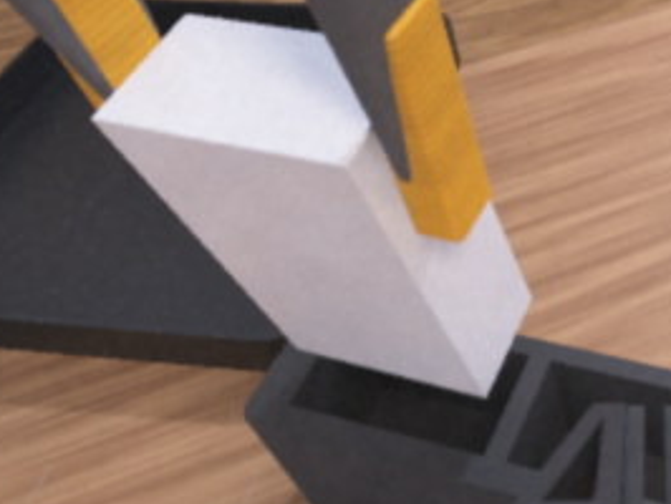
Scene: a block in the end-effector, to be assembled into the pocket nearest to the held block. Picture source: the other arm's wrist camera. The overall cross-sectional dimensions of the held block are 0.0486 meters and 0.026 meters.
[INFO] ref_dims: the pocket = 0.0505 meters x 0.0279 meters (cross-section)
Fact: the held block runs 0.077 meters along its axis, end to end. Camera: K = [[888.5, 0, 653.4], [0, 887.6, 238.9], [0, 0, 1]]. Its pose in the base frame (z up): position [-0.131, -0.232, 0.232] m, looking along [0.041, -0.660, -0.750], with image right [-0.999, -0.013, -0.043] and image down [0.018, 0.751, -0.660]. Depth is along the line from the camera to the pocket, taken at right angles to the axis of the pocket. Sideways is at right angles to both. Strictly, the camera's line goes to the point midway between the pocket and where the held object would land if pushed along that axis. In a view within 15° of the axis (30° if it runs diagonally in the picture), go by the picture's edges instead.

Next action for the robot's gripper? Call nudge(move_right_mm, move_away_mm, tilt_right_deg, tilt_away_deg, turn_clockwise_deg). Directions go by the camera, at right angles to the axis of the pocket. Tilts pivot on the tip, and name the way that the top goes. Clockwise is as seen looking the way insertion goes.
nudge(-5.9, -3.0, 6, 2, -2)

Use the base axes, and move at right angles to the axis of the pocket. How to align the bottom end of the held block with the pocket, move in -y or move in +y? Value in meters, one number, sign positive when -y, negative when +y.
-0.006

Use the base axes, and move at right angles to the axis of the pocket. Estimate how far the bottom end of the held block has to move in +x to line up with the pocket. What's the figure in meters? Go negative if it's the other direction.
+0.004

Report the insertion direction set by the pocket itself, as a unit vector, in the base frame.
[0.00, 0.00, -1.00]

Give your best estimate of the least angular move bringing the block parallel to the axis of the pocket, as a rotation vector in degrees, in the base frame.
[5, -4, 0]
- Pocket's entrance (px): (410, 379)
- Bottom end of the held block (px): (415, 324)
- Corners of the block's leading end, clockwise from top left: (353, 259), (532, 299), (486, 398), (298, 349)
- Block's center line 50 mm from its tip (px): (325, 186)
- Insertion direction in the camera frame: [0.04, 0.66, 0.75]
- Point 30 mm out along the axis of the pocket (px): (376, 303)
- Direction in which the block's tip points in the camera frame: [0.12, 0.59, 0.80]
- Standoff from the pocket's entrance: 0.015 m
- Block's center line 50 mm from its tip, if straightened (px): (350, 168)
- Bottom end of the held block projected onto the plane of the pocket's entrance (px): (430, 359)
